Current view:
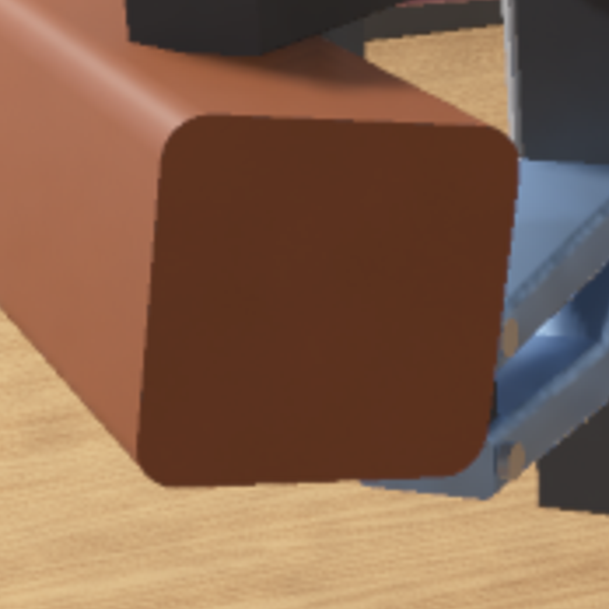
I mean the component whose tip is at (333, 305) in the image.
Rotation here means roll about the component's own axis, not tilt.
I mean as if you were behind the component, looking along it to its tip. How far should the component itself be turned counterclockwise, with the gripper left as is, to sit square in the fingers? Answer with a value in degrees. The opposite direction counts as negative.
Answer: -10
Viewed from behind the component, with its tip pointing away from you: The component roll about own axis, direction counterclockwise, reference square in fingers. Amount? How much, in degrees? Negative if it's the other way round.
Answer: 10
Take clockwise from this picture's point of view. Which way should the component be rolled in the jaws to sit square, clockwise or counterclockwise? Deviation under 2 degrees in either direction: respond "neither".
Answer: counterclockwise
